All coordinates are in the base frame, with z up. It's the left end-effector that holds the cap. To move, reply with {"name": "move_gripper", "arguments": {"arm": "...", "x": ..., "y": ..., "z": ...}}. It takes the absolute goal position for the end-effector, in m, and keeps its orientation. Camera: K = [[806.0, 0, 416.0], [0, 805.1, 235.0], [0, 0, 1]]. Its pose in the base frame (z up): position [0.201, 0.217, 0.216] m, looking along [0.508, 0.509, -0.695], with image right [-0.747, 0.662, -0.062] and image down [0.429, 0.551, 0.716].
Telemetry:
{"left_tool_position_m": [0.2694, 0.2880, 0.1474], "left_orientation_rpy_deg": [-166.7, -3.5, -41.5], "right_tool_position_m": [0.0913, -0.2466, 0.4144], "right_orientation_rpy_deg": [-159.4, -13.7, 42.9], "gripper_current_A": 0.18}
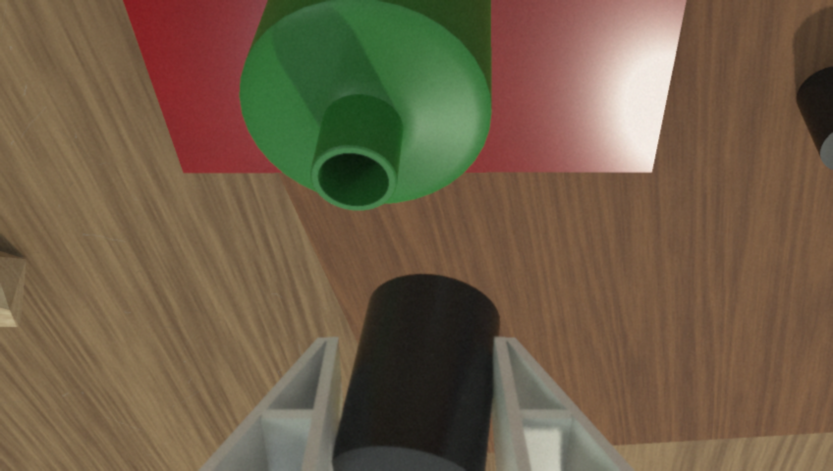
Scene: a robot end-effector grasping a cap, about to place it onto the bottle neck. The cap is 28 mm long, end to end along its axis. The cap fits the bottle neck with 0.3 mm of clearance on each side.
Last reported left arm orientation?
[-166.7, -3.5, -41.5]

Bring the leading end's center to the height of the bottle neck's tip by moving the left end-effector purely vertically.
{"name": "move_gripper", "arguments": {"arm": "left", "x": 0.2694, "y": 0.2880, "z": 0.1158}}

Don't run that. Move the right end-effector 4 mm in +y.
{"name": "move_gripper", "arguments": {"arm": "right", "x": 0.0913, "y": -0.2426, "z": 0.4144}}
